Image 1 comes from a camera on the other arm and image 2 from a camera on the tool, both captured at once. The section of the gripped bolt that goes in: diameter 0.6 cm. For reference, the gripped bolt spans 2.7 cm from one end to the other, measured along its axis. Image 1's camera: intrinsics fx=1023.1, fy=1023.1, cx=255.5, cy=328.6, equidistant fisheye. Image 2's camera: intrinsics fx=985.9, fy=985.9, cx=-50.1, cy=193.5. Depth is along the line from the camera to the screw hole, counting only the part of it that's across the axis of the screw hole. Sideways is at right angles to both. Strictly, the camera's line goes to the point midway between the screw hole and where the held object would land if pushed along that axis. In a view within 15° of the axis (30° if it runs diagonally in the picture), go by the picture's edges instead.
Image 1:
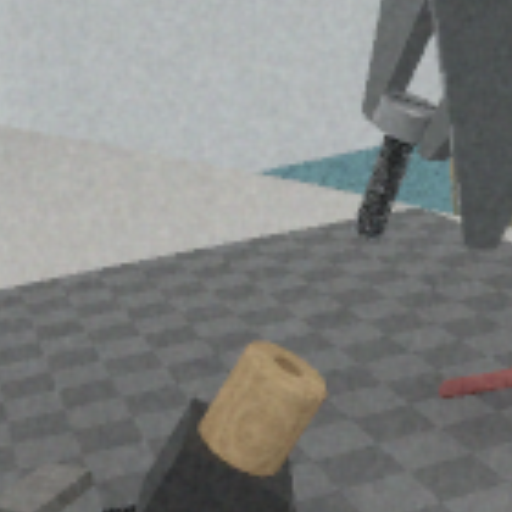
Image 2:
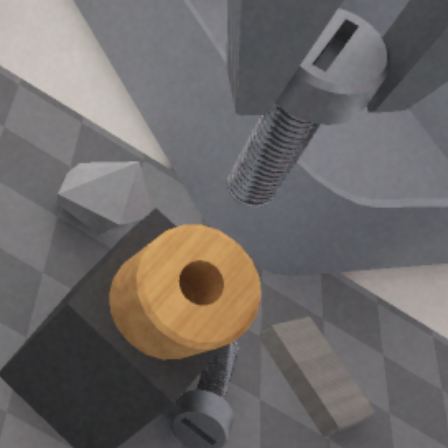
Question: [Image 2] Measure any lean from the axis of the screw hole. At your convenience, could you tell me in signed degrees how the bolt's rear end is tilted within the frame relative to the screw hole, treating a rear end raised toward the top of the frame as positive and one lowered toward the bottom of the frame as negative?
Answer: +15°
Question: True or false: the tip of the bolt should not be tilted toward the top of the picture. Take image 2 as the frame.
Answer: False
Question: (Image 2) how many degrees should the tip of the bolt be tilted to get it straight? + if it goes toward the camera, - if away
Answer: -10°
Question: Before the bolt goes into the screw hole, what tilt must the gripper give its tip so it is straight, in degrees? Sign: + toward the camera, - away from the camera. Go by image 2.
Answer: -10°
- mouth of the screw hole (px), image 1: (288, 366)
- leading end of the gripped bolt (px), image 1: (366, 232)
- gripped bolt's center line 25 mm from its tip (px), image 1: (411, 110)
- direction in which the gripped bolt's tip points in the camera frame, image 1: [-0.27, 0.82, 0.51]
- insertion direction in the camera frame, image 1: [-0.50, 0.81, 0.30]
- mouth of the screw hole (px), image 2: (201, 282)
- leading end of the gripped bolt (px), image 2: (249, 187)
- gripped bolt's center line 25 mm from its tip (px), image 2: (330, 54)
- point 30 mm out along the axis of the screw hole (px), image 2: (275, 245)
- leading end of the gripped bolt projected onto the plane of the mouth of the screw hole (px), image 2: (175, 240)
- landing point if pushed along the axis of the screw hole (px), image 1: (277, 374)
